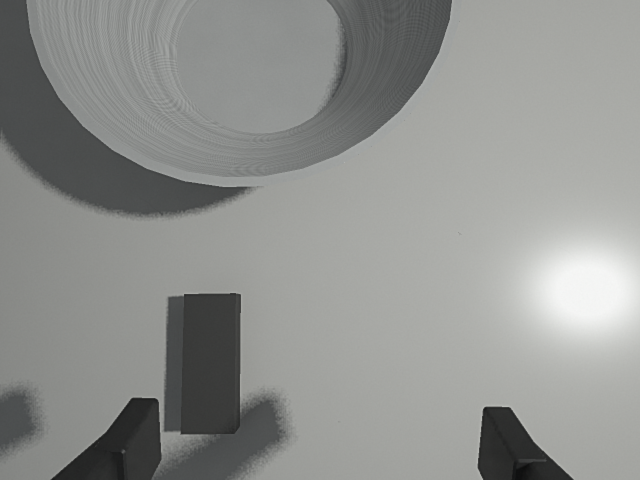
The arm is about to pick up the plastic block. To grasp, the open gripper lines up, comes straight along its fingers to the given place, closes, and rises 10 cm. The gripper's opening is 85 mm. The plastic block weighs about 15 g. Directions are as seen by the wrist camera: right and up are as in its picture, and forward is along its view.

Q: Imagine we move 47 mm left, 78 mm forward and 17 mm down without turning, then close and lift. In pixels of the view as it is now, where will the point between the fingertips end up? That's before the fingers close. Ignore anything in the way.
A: (210, 401)

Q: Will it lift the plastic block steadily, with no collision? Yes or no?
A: Yes
